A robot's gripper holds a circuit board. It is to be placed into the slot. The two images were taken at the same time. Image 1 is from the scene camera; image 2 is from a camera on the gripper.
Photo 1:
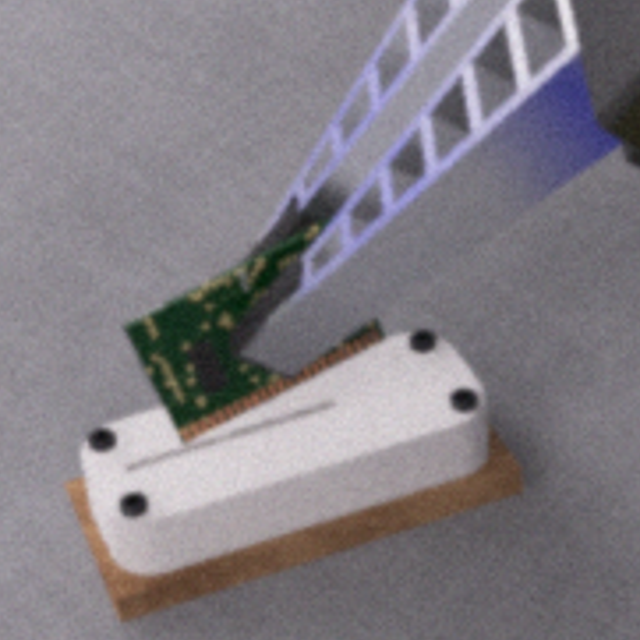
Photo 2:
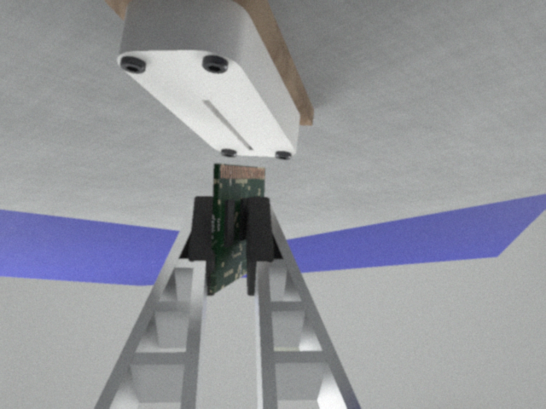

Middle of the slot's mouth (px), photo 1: [232, 434]
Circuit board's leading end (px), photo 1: [284, 390]
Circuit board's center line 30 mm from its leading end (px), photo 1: [236, 289]
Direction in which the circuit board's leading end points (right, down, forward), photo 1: [0.35, 0.78, 0.52]
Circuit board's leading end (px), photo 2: [243, 165]
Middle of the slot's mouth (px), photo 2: [231, 128]
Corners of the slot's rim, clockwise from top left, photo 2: [202, 100], [208, 100], [253, 150], [248, 150]
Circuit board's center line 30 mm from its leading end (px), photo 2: [240, 260]
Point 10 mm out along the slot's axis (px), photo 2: [227, 156]
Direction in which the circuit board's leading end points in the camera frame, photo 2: [0.03, -1.00, -0.06]
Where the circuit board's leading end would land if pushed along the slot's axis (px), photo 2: [249, 118]
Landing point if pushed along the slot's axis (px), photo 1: [291, 448]

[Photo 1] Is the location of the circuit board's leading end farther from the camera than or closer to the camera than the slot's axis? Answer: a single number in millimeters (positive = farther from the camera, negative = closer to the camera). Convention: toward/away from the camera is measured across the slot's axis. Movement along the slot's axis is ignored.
-6.5

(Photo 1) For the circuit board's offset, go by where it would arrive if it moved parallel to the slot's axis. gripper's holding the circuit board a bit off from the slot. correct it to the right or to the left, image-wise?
to the left

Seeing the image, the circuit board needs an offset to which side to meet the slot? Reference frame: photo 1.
The left

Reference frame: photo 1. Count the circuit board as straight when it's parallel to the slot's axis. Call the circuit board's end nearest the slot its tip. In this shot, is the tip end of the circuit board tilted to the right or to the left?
It's tilted to the right.

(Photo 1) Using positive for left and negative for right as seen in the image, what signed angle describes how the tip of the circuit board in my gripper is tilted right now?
-14°

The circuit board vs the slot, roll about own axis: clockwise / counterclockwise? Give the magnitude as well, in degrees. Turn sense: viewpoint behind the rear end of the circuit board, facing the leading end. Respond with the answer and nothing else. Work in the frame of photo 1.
Clockwise, 1°

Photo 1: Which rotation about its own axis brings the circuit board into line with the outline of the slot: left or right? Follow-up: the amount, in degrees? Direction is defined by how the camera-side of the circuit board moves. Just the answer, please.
Right, 1°

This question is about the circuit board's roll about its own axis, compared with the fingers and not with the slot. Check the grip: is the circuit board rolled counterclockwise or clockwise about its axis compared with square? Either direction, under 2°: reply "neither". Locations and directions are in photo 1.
Counterclockwise

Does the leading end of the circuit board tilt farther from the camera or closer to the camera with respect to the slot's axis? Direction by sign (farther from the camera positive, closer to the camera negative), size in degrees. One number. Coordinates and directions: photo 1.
5

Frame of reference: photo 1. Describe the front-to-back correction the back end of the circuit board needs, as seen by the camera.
Leaning away from the camera

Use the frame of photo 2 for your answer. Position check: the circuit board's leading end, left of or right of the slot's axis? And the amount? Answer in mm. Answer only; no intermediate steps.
Right, 5.4 mm

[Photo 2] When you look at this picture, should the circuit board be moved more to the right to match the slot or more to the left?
left
